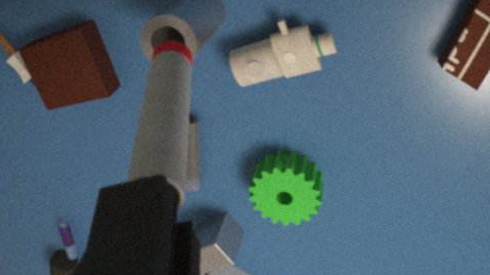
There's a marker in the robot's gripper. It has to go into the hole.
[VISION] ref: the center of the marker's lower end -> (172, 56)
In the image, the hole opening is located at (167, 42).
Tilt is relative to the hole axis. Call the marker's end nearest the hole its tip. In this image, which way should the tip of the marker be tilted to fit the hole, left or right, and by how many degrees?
Right, 16 degrees

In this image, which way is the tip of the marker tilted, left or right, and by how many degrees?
Left, 16 degrees

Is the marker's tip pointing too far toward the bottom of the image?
No

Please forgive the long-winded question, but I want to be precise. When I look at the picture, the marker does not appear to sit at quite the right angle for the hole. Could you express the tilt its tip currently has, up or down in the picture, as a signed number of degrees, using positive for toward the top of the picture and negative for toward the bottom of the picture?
+6°

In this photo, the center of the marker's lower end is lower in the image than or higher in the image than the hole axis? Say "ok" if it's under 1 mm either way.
higher

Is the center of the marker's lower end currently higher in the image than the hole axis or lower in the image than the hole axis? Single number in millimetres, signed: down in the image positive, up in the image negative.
-2

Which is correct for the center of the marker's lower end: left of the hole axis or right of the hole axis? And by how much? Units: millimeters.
9 mm right

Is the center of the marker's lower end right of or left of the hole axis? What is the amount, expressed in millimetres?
9 mm right
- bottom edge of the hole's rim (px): (168, 59)
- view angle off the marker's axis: 28 degrees
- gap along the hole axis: 20 mm
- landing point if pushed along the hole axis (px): (188, 40)
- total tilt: 17 degrees
